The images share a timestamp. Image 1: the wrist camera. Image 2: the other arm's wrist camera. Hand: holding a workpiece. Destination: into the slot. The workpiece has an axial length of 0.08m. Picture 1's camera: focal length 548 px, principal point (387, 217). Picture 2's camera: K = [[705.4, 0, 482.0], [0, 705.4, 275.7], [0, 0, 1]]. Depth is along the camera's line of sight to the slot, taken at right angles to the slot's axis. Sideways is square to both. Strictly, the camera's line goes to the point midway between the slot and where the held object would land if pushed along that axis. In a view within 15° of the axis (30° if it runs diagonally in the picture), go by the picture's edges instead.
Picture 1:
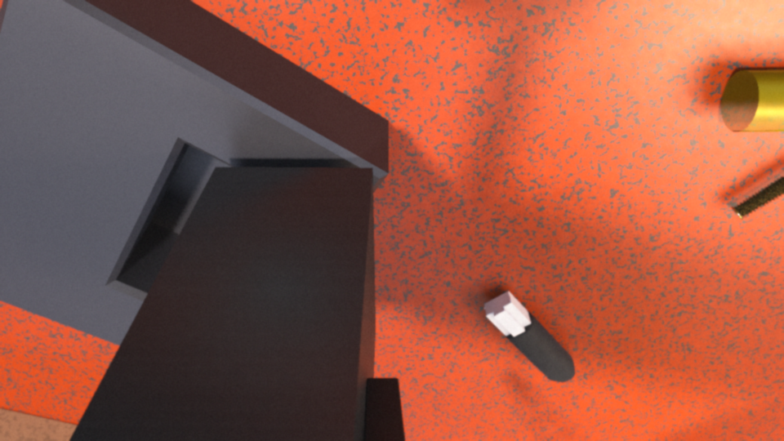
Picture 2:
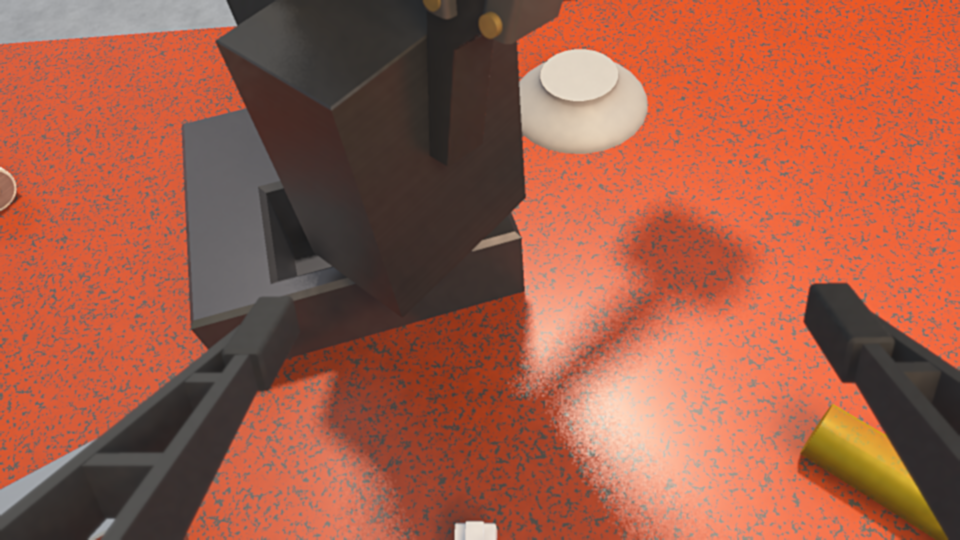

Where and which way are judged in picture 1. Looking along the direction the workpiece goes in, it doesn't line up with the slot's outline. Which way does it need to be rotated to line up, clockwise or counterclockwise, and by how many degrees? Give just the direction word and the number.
clockwise 34
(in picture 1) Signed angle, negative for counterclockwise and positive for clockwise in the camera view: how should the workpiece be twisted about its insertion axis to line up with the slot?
34°
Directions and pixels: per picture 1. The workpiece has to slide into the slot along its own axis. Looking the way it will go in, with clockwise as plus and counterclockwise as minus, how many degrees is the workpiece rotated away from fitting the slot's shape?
-34°
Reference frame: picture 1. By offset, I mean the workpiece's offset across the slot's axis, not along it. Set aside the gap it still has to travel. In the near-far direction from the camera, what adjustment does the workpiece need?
Move it farther from the camera.
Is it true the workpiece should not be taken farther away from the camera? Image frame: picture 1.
No
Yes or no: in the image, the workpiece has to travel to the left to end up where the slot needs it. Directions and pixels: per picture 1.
Yes
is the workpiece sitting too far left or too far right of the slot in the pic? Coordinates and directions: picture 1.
too far right
